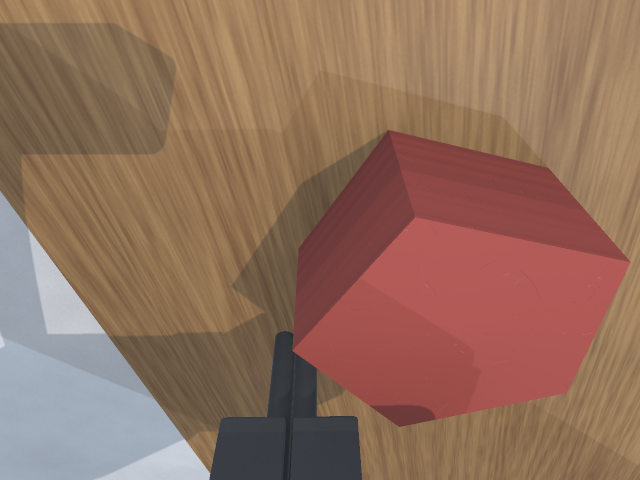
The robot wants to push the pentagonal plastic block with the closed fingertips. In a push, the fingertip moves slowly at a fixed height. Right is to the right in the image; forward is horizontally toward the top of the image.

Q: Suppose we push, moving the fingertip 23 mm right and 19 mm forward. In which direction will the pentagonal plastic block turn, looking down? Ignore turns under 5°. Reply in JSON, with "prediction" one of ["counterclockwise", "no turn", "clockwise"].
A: {"prediction": "no turn"}

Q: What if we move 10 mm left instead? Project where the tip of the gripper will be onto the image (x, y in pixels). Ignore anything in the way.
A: (266, 342)
